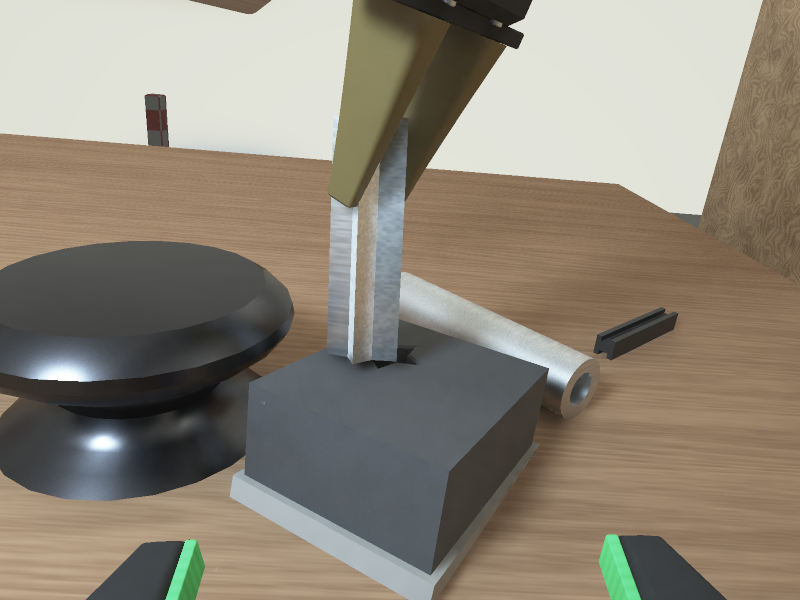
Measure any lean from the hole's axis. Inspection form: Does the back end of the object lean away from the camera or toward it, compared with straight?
The back end leans 8° away from the camera.
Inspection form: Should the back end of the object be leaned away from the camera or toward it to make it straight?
The back end should be leaned 8° toward the camera.
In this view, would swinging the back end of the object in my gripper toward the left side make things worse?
Yes
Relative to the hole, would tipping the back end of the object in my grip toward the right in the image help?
Yes
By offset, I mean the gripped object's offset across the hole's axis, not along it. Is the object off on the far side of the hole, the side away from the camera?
No
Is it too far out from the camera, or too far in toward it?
Too far in toward the camera, 10.2 mm.
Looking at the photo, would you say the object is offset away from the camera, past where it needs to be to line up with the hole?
No
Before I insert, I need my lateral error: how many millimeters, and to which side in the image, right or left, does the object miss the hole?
9.1 mm, left
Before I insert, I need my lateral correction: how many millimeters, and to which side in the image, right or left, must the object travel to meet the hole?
9.1 mm, right
